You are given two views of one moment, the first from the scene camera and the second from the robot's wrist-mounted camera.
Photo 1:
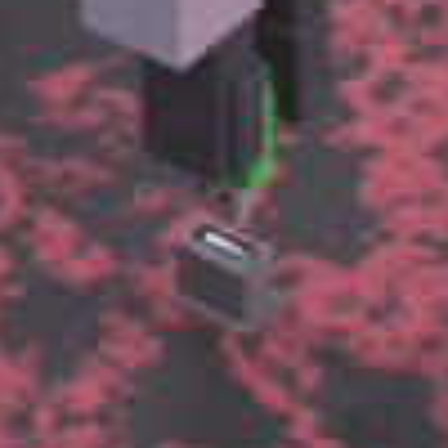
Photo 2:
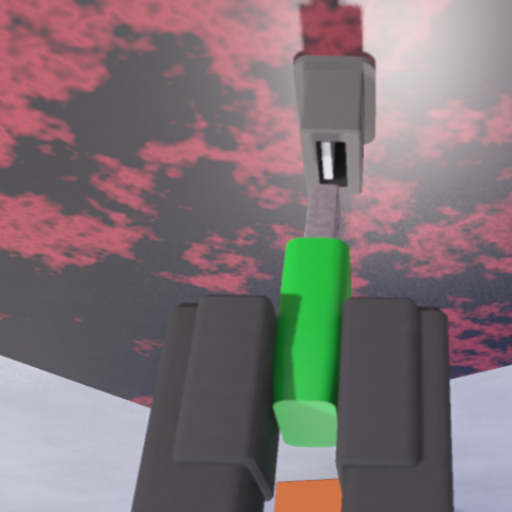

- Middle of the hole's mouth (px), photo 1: [222, 243]
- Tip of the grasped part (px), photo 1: [218, 208]
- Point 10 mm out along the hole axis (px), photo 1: [221, 203]
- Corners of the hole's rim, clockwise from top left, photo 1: [188, 237], [204, 223], [256, 249], [240, 263]
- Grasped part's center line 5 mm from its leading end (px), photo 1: [219, 189]
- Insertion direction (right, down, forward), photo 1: [0.00, 0.79, 0.61]
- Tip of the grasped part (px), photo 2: [326, 207]
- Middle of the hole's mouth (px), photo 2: [332, 165]
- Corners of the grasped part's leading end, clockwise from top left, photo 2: [309, 183], [338, 183], [342, 230], [315, 230]
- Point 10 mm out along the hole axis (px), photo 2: [328, 215]
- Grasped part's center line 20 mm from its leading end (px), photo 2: [317, 317]
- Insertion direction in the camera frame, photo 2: [0.02, -0.84, 0.54]
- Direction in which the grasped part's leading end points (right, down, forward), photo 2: [0.02, -0.80, 0.61]
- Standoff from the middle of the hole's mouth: 7.8 mm
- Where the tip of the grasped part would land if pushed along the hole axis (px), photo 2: [329, 169]
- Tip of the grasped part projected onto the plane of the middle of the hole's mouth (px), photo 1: [219, 239]
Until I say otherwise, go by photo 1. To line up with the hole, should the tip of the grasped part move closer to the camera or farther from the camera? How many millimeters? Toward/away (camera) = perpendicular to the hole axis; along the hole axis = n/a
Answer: 1.1 mm closer
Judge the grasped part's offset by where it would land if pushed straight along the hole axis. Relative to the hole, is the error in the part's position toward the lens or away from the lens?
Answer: Away from the lens
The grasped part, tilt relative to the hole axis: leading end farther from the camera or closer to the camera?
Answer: Farther
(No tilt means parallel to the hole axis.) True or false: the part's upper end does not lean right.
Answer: false
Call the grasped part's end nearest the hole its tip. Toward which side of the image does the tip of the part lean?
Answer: Left
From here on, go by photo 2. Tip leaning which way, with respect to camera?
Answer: Away from the camera.
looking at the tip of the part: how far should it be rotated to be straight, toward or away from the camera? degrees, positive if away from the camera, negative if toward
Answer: -4°
